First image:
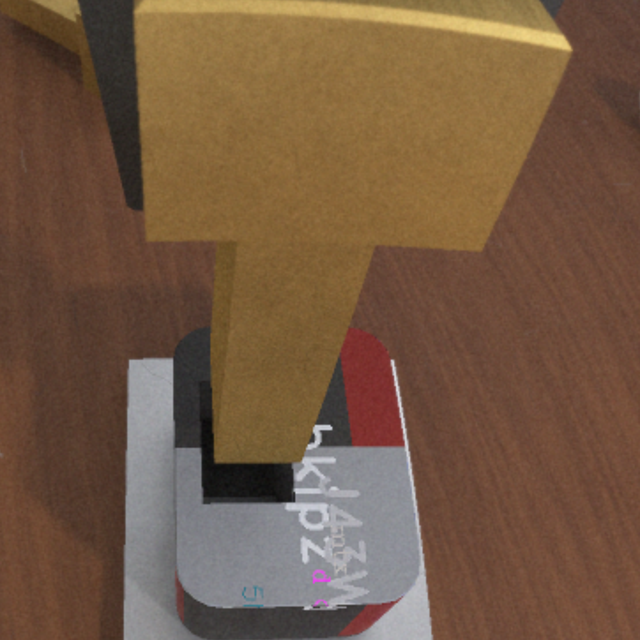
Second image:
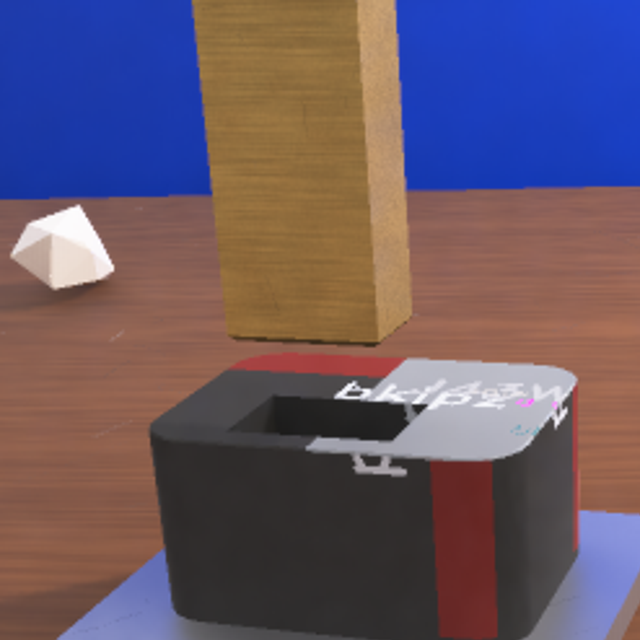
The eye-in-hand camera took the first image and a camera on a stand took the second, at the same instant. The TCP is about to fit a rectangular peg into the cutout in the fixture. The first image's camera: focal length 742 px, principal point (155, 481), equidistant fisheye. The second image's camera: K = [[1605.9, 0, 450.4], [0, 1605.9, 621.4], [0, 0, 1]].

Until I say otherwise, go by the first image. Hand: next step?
It's lined up and straight, so push it straight in.
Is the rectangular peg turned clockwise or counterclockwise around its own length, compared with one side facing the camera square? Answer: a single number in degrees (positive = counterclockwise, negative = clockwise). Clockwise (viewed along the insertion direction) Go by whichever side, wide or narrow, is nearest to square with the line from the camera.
13
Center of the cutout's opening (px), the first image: (245, 439)
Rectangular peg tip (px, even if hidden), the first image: (253, 404)
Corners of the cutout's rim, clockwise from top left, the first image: (199, 381), (285, 380), (295, 502), (202, 503)
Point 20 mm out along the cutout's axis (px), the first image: (253, 398)
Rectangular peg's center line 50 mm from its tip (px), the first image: (280, 255)
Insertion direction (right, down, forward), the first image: [0.03, 0.40, 0.92]
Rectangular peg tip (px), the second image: (321, 331)
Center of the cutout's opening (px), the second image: (329, 417)
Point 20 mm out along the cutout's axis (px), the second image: (320, 314)
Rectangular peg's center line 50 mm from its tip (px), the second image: (298, 49)
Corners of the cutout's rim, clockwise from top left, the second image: (226, 431), (272, 395), (429, 404), (391, 441)
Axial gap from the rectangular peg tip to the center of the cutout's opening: 16.6 mm
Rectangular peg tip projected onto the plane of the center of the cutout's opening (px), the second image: (328, 416)
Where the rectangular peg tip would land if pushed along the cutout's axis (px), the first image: (247, 438)
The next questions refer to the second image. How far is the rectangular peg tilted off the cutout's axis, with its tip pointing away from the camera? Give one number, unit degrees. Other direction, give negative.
0
